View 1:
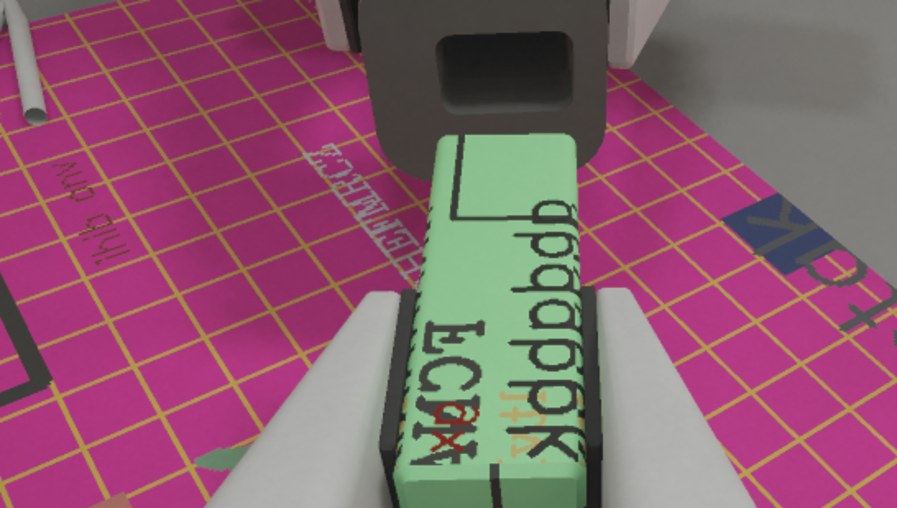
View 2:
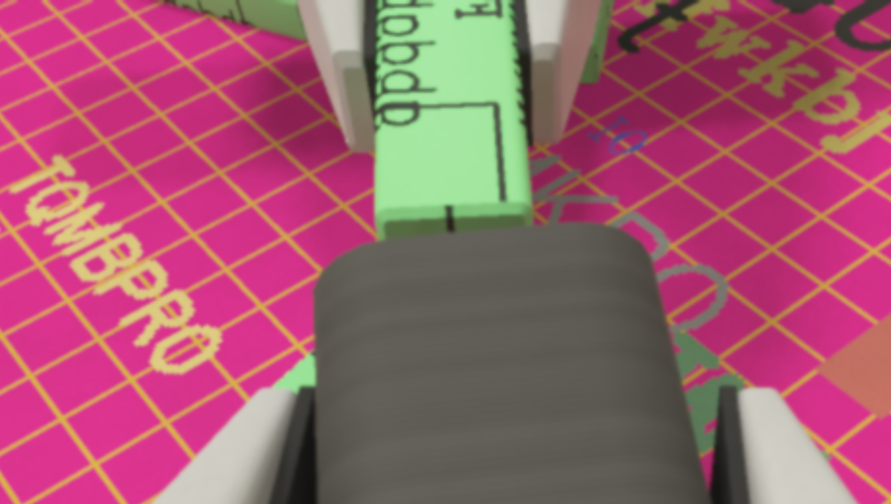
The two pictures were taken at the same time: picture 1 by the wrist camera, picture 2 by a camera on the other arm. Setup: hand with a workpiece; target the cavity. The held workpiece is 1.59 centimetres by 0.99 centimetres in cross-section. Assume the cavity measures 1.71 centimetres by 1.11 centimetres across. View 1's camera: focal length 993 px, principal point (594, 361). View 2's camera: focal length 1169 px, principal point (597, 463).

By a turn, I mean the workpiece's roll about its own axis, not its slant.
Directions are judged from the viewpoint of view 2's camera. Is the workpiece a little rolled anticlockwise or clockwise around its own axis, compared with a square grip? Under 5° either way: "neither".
neither
